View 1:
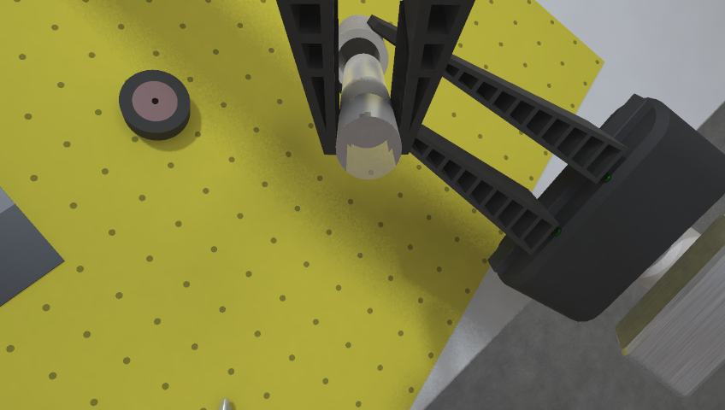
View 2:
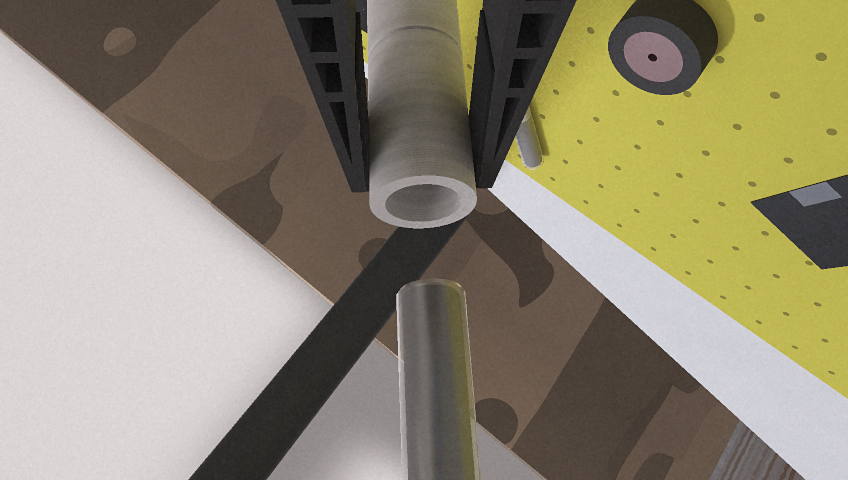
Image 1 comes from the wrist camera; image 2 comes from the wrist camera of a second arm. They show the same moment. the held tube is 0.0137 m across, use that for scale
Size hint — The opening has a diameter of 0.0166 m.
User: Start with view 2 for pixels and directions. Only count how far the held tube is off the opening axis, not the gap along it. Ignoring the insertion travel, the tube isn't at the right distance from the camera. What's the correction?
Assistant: Move it farther from the camera.
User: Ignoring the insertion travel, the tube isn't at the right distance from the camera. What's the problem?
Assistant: It's too close to the camera.
